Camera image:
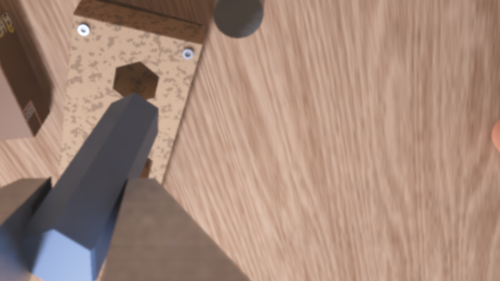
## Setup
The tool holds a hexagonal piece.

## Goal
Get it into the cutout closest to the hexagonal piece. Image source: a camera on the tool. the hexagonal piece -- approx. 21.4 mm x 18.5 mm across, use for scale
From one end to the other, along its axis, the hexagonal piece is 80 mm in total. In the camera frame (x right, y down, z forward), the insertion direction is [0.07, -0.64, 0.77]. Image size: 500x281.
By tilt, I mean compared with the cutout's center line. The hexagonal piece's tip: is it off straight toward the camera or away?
Away, by 8°.

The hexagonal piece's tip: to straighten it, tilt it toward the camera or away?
Toward, by 8°.

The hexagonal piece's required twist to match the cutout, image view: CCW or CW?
CW

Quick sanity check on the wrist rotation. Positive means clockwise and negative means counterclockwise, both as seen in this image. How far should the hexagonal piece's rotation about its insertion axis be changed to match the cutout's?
11°

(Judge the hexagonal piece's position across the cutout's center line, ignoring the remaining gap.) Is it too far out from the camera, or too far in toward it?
Too far in toward the camera, 11.7 mm.

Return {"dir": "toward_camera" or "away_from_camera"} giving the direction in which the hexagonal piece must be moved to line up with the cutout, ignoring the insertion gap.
{"dir": "away_from_camera"}

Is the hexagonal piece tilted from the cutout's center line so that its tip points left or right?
right

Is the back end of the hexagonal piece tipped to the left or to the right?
left
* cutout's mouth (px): [135, 82]
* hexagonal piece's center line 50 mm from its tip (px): [95, 190]
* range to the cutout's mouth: 22.1 cm
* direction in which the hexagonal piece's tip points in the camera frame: [0.18, -0.49, 0.85]
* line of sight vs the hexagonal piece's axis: 29°
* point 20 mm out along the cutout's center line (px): [130, 106]
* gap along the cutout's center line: 42.6 mm
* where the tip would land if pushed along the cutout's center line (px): [146, 63]
